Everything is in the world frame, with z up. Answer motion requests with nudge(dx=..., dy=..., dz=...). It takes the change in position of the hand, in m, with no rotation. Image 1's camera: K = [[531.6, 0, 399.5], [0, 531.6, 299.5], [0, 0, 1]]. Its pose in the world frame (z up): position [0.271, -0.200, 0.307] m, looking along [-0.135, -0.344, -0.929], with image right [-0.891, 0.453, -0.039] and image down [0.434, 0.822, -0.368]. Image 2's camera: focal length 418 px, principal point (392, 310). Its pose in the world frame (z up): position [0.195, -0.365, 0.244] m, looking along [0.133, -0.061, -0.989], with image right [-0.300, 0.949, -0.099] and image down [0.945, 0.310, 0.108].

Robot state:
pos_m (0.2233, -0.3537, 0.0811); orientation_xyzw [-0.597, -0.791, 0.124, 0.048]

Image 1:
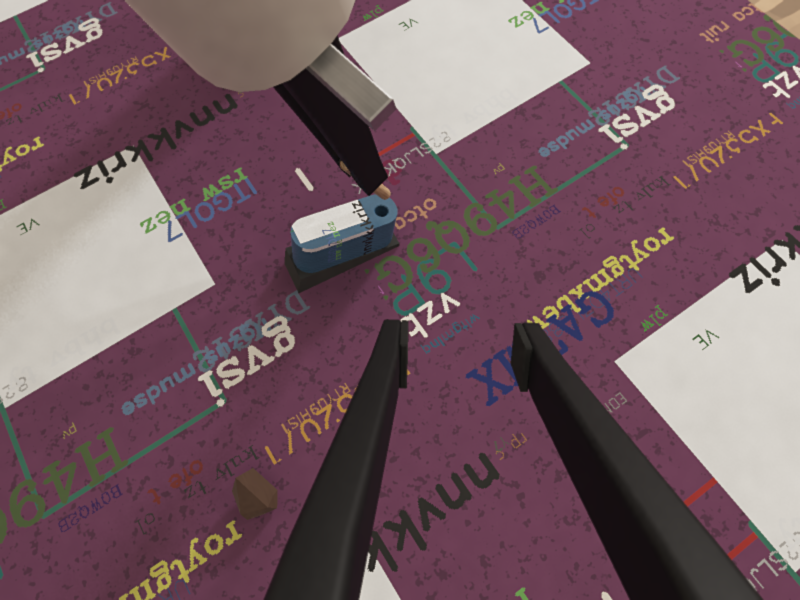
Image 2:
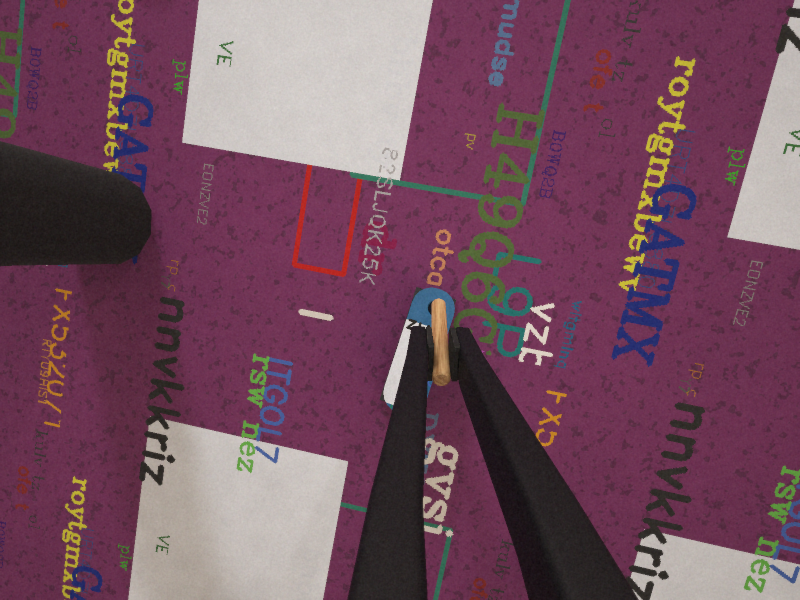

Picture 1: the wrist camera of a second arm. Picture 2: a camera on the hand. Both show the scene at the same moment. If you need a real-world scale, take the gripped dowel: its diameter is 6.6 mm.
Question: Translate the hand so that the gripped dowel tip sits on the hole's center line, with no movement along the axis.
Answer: nudge(dx=0.0008, dy=0.0001, dz=0.0002)
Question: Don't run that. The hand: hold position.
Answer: nudge(dx=0.0000, dy=0.0000, dz=0.0000)
